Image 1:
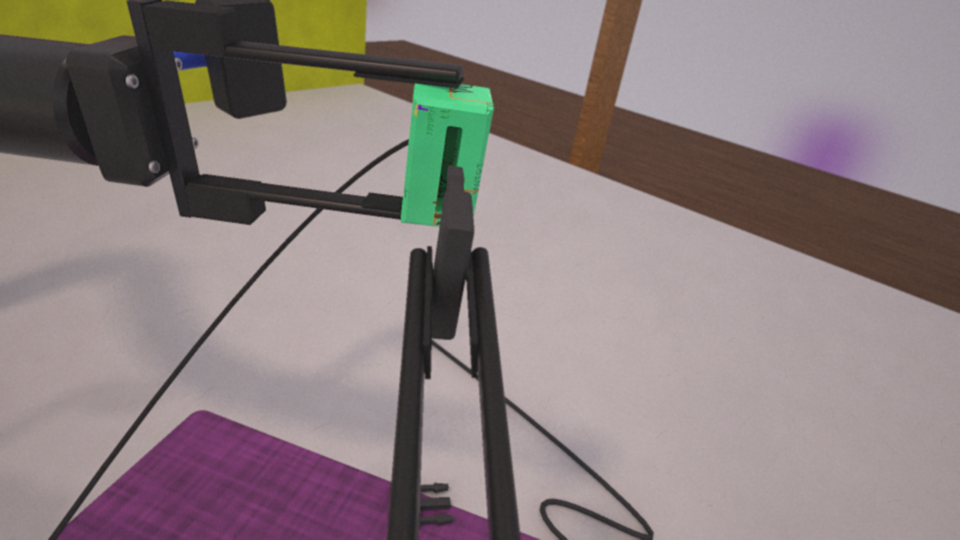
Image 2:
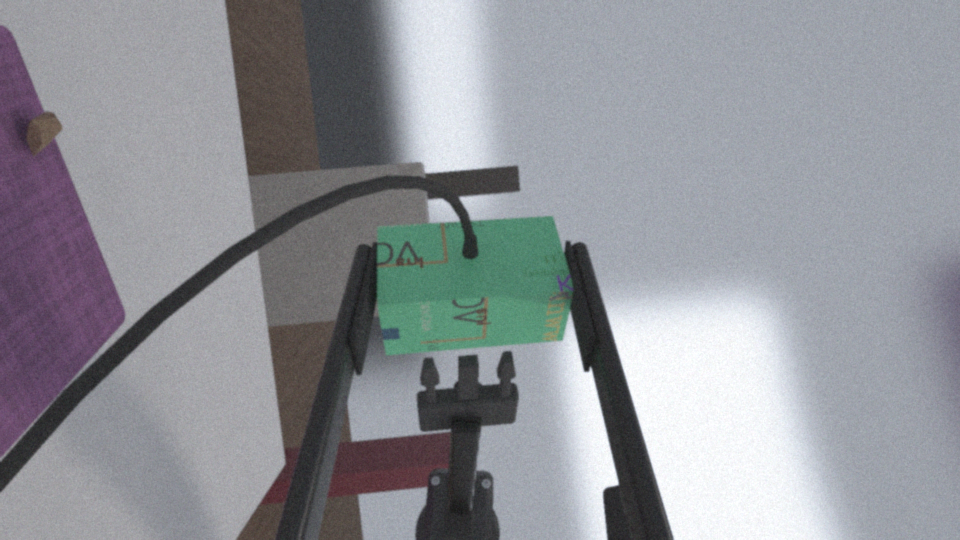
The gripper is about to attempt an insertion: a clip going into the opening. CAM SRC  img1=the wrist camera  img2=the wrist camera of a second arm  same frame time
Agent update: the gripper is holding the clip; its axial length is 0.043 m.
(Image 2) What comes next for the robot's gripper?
It's lined up and straight, so slide it straight in.
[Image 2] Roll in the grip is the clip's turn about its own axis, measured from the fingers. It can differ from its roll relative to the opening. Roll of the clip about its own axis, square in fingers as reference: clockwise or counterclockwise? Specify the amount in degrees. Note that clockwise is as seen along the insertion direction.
Clockwise, 9 deg
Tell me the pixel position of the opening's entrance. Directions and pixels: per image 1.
(448, 171)
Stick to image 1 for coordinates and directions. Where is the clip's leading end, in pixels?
(449, 209)
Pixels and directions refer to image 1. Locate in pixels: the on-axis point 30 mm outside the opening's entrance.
(449, 211)
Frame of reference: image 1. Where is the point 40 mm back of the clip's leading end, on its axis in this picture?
(449, 281)
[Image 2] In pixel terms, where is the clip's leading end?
(468, 360)
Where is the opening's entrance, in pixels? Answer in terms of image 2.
(469, 308)
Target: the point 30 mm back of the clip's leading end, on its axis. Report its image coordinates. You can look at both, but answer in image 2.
(467, 403)
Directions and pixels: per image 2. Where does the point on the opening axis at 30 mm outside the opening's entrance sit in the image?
(468, 362)
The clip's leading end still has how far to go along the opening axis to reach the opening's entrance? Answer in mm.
28 mm
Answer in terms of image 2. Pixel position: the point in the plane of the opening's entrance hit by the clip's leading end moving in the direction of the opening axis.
(469, 308)
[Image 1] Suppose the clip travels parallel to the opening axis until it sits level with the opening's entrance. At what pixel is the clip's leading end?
(448, 171)
